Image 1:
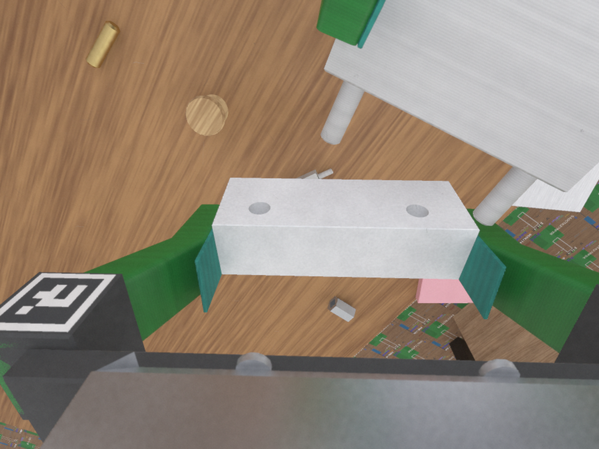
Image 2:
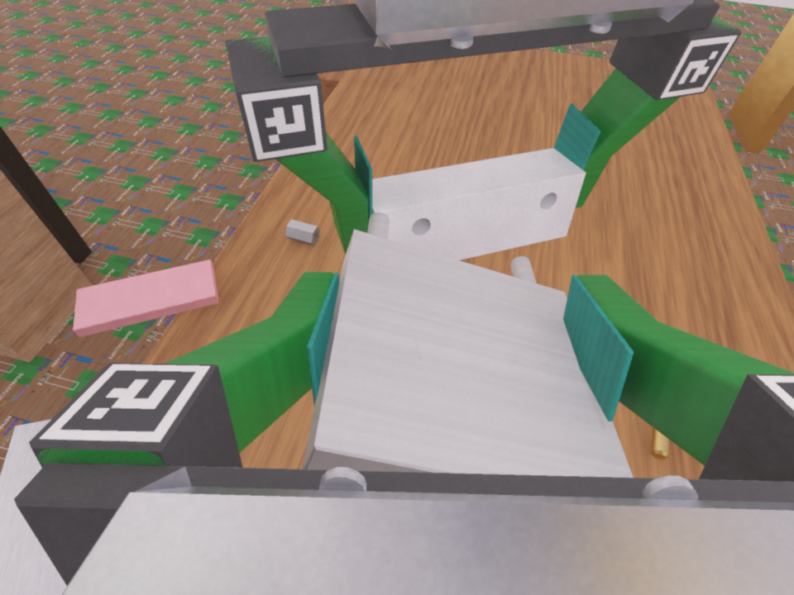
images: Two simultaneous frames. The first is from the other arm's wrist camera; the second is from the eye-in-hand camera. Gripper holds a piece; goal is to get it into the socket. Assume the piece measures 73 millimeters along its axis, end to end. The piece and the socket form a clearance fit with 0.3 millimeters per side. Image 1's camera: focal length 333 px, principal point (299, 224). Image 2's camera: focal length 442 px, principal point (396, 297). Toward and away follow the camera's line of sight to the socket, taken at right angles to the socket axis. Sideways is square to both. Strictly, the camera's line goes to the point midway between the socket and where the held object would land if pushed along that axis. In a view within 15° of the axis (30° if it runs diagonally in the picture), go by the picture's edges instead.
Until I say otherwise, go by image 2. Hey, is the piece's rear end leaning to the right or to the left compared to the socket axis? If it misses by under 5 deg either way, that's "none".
left
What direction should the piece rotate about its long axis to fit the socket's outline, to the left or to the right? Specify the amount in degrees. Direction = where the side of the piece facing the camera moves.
left, 20 deg
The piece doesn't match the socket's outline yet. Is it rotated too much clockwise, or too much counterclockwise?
It's rotated too much clockwise.
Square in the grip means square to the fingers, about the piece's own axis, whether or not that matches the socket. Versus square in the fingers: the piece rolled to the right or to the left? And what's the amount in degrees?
right, 20 deg
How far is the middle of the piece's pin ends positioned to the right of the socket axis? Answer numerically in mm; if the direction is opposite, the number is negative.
-13.2
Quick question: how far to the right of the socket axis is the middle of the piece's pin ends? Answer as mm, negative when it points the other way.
-13.2
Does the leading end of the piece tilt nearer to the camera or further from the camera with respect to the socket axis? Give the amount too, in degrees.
further, 13 deg
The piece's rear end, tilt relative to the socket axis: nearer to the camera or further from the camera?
nearer
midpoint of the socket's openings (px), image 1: (338, 209)
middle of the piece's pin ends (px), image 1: (403, 179)
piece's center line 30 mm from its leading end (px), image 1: (481, 62)
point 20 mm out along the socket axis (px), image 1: (344, 142)
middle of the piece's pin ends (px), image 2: (452, 241)
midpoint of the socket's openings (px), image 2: (487, 213)
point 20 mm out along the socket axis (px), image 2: (519, 250)
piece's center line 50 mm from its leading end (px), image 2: (466, 383)
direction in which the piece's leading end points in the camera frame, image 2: [0.03, -0.68, 0.73]
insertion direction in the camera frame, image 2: [-0.31, -0.65, 0.69]
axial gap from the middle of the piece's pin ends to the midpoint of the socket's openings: 10.1 mm
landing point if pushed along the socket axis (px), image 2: (438, 223)
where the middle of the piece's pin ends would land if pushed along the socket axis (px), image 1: (396, 210)
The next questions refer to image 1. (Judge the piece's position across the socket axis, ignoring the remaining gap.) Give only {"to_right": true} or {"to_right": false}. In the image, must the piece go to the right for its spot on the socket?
{"to_right": false}
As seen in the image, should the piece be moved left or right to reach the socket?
Left
